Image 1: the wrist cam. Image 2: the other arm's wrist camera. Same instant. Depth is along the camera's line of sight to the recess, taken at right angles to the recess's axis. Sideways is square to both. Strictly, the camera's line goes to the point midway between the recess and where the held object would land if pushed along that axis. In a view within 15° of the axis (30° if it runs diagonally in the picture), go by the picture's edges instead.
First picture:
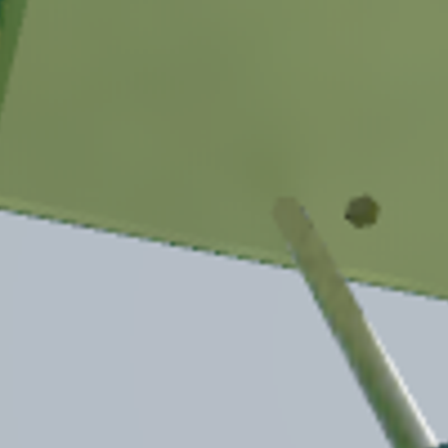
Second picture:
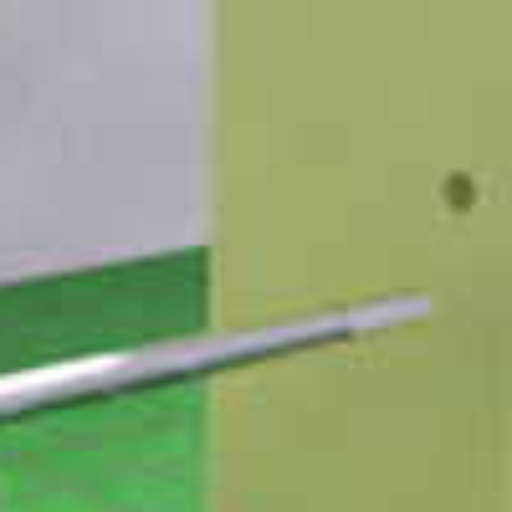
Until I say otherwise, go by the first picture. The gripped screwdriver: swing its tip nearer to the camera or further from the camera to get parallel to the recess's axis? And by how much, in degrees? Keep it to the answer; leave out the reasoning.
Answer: 0 degrees

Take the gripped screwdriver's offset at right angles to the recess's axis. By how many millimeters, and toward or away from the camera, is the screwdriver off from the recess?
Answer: 6.0 mm toward the camera.

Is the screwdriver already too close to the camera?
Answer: Yes

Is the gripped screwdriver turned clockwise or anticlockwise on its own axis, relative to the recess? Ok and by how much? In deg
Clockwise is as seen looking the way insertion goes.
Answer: Hard to tell from this view: probably between 24 degrees clockwise and 11 degrees anticlockwise. I'd look again from closer, or from another side.

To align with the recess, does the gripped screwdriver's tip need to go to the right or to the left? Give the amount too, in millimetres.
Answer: Right, 6.6 mm

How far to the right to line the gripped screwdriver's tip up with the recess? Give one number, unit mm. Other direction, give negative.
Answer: 6.6

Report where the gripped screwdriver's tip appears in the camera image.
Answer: (286,210)

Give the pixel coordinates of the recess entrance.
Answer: (362,211)

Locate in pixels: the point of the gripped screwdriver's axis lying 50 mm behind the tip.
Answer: (383,388)

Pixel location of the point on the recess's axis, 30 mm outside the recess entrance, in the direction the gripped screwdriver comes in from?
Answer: (422,308)

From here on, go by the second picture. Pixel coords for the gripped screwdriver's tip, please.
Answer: (422,304)

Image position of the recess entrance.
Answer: (459,192)

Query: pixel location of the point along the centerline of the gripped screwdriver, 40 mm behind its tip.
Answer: (66,388)

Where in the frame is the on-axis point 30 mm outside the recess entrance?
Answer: (201,247)

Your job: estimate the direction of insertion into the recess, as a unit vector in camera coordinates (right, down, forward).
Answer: [0.78, -0.13, 0.61]

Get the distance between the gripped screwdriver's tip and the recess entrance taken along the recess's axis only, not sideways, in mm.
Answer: 4.5 mm

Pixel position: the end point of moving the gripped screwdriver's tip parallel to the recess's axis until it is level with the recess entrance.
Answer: (459,295)

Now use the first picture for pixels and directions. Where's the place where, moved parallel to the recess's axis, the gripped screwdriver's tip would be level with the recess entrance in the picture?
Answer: (279,196)

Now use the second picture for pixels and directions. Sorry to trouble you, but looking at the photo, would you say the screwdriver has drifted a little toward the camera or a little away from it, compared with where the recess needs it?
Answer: away

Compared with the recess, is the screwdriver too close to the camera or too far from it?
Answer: Too far
